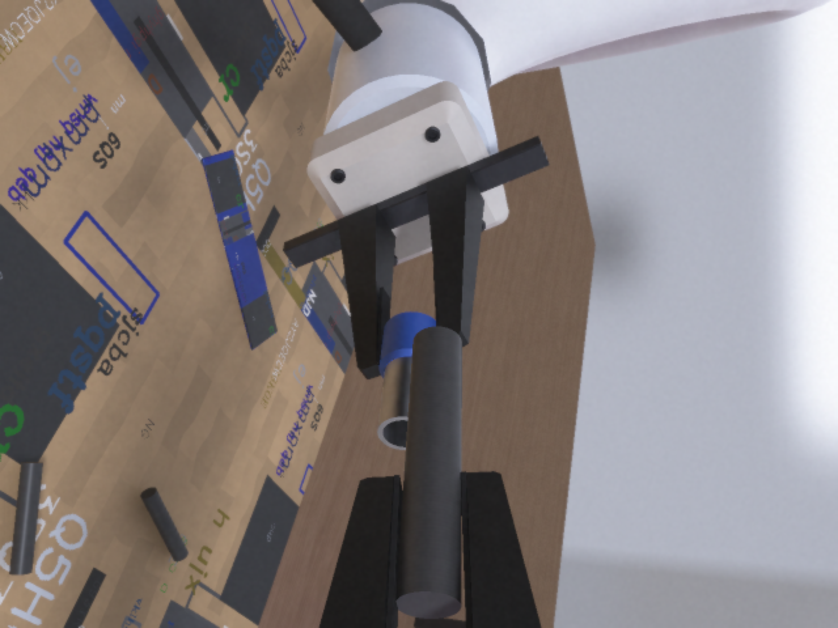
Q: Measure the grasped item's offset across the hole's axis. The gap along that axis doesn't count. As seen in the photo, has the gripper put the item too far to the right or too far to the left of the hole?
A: It has put it too far to the right.
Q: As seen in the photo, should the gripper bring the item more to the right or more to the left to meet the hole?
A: It should bring it more to the left.
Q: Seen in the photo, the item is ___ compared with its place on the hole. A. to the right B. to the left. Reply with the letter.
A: A
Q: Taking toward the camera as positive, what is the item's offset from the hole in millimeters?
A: 33.0 mm
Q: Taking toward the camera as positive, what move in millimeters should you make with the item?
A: -33.0 mm
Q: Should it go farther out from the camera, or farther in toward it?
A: Farther out from the camera, 33.0 mm.
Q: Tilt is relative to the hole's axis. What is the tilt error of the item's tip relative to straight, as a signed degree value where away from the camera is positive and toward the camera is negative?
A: -2.4°
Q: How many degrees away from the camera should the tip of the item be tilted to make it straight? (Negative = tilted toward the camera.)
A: 2.4°
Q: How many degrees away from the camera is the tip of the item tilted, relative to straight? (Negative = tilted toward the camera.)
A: -2.4°
